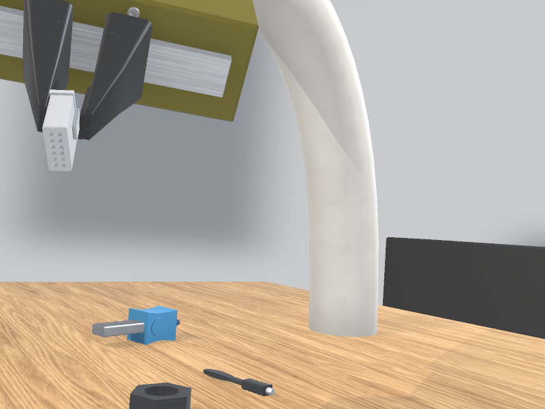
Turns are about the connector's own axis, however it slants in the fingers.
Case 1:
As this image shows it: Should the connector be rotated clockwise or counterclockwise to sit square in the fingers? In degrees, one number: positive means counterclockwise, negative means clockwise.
-9
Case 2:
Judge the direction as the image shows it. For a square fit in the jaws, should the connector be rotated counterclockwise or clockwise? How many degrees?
clockwise, 9°
